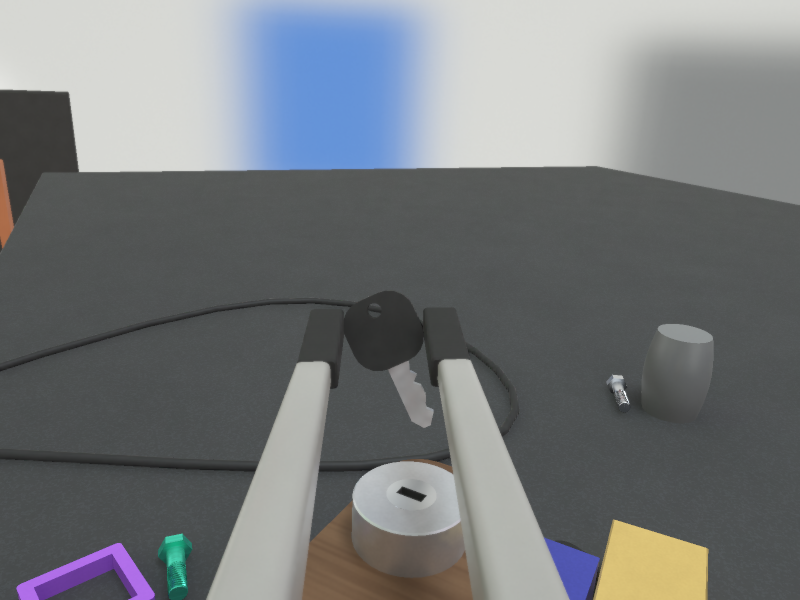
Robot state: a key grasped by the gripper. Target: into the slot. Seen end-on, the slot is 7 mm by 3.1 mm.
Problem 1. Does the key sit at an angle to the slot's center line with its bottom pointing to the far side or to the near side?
Near side
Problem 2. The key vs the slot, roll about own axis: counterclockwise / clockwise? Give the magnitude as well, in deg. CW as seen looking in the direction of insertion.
Counterclockwise, 29 deg
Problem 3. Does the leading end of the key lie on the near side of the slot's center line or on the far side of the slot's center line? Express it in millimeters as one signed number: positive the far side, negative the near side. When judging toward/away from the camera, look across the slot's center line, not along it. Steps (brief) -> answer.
Bottom at [427, 425], slot at [411, 494]
Gap along the axis ≈ 8.9 mm
Pushed straight in, it lands at [425, 453]
Its miss has a component of 41.3 px to the far side
Scale that way ≈ 2.24 px/mm
Offset = 41.3 / 2.24 = 18.4 mm
Answer: +18.4
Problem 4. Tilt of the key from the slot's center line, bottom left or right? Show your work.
Bottom at [427, 425]
30 mm back along its center line: [381, 325]
If it were straight, that would be at [434, 322]
The difference has a component of 53.4 px left
At about 3.81 px/mm, that's 53.4 / 3.81 = 14.0 mm
Its top leans asin(14.0 / 30) = 28° that way, so its bottom points right
Answer: Right
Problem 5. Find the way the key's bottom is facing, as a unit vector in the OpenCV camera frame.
[0.41, 0.91, 0.05]
